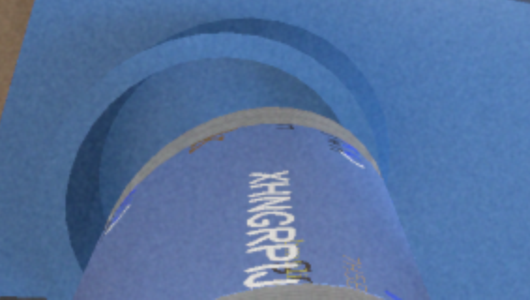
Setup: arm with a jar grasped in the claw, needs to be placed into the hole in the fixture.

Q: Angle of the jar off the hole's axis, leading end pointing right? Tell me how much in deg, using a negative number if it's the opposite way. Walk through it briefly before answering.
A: Leading end at (253, 234)
10 mm back along its center line: (252, 269)
If it were straight, that would be at (230, 272)
The difference has a component of 22.1 px right
At about 8.29 px/mm, that's 22.1 / 8.29 = 2.7 mm
Its tail end leans asin(2.7 / 10) = 16° that way, so its leading end points left
Final answer: -16
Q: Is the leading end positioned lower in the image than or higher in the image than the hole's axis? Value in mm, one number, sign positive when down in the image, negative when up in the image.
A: -0.2
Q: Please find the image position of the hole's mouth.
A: (215, 195)
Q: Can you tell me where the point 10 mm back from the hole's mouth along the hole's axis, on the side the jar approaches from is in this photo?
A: (190, 225)
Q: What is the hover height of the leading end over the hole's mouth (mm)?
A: 14.6
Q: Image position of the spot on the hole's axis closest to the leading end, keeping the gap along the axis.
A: (178, 240)
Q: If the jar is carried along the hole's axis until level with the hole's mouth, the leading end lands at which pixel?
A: (281, 190)
